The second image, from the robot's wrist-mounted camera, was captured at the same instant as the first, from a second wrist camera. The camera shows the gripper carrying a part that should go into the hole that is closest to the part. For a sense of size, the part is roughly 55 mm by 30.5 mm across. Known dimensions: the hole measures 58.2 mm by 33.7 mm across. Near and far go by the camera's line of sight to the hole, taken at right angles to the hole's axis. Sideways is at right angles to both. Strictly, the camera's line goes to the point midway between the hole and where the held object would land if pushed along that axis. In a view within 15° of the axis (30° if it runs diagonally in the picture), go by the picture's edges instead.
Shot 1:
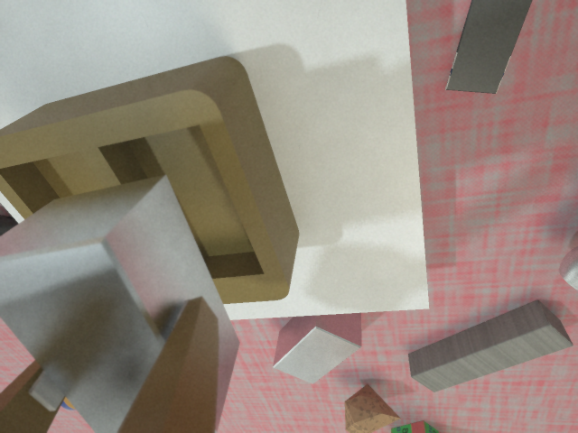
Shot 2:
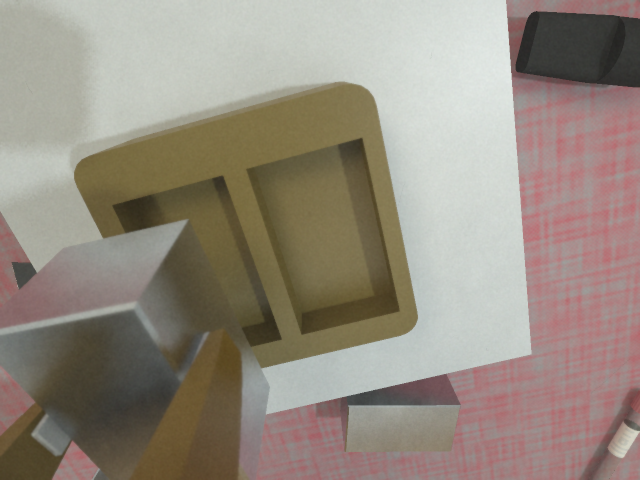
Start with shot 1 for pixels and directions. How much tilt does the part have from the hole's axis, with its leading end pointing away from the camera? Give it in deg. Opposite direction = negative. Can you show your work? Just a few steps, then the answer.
Leading end at (156, 276)
20 mm back along its center line: (121, 331)
If it were straight, that would be at (120, 340)
The difference has a component of 7.2 px towards the camera
At about 2.21 px/mm, that's 7.2 / 2.21 = 3.3 mm
Its back end leans asin(3.3 / 20) = 9° that way, so its leading end points away from the camera
Answer: 9
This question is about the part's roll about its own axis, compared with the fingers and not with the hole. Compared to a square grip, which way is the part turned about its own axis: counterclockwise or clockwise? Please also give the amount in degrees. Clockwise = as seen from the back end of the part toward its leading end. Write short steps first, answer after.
Across its leading end, its midline runs from (111, 188) to (192, 344)
Square in the fingers, that would run from (97, 193) to (204, 342)
So it's rolled about 8° clockwise
Answer: clockwise, 8 degrees
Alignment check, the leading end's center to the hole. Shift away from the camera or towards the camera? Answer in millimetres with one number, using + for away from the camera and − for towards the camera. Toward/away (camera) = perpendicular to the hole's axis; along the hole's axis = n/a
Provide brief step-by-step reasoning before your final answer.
Shot 1: leading end at (156, 276), hole at (189, 216)
Shot 2: leading end at (179, 323), hole at (203, 277)
Let g be the gap along the axis, d the offset away from shot 1's camera, and s the offset to the right in shot 1
s ≈ 0.4 mm
In shot 1 it looks 18.3 mm out along the axis: 0.7 g + 0.72 d = 18.3
In shot 2 it looks 12.8 mm out along the axis: 0.51 g - 0.86 d - 0.05 s = 12.8
Solving: g = 25.8 mm, d = 0.4 mm
Answer: -0.4
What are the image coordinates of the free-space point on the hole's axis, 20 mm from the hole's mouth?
(164, 259)
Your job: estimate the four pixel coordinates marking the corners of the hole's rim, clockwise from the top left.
(97, 147), (199, 124), (264, 274), (182, 281)
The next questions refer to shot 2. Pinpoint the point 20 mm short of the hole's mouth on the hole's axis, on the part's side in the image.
(186, 312)
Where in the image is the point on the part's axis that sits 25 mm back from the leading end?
(139, 409)
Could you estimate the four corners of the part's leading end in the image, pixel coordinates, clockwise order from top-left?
(69, 248), (188, 221), (267, 383), (172, 398)
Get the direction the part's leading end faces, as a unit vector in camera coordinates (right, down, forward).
[0.02, -0.52, 0.85]
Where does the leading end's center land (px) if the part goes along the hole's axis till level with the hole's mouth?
(203, 276)
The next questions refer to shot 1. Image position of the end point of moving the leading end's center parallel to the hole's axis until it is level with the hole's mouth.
(190, 218)
